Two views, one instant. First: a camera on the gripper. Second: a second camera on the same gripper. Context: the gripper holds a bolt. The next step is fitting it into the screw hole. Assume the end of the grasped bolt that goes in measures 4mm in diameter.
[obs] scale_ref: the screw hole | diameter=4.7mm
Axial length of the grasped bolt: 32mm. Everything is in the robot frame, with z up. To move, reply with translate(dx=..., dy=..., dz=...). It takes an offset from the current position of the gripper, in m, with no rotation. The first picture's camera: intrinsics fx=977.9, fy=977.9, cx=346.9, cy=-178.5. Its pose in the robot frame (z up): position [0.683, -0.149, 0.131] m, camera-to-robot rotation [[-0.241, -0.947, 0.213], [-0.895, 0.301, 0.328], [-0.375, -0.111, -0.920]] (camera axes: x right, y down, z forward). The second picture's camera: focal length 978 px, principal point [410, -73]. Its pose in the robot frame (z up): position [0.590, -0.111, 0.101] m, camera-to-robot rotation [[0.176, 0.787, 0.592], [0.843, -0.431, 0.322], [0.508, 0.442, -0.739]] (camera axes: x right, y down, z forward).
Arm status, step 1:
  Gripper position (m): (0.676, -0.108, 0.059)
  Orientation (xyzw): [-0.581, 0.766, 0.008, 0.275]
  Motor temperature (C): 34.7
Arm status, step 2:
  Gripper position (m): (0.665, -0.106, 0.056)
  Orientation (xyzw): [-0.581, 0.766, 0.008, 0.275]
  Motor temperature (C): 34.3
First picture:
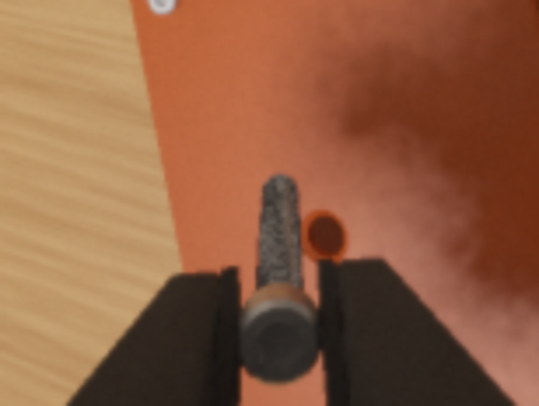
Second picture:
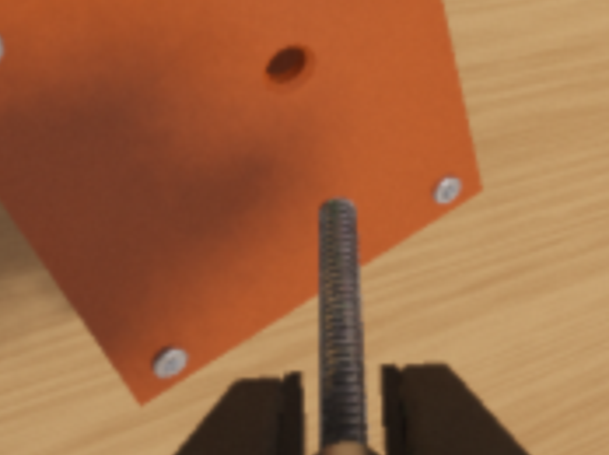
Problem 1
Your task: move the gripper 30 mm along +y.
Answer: translate(dx=0.000, dy=0.030, dz=0.000)
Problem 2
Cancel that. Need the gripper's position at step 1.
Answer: (0.676, -0.108, 0.059)
